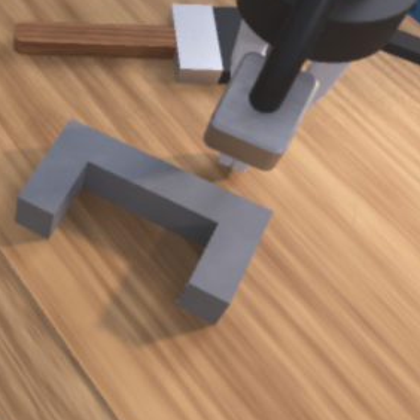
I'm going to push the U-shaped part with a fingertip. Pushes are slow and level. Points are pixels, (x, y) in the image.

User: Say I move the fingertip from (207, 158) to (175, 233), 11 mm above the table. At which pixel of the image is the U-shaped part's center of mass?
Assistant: (145, 206)

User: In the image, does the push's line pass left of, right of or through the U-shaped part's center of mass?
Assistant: Right of it

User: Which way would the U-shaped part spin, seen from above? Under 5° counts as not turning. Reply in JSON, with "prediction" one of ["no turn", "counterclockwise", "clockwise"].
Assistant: {"prediction": "clockwise"}
